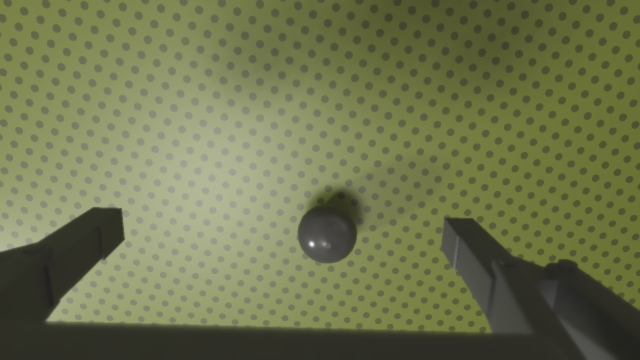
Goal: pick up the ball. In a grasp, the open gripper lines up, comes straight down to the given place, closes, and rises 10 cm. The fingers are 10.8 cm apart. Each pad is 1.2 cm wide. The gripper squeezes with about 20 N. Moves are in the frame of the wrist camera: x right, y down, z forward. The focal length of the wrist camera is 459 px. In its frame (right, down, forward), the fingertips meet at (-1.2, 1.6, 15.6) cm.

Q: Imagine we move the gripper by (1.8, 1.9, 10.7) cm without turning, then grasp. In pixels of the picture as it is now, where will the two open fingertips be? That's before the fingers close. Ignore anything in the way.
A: (235, 238) and (423, 243)

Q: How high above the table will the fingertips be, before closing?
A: 2.1 cm

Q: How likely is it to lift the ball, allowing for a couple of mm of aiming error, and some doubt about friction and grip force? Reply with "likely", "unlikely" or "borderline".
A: borderline
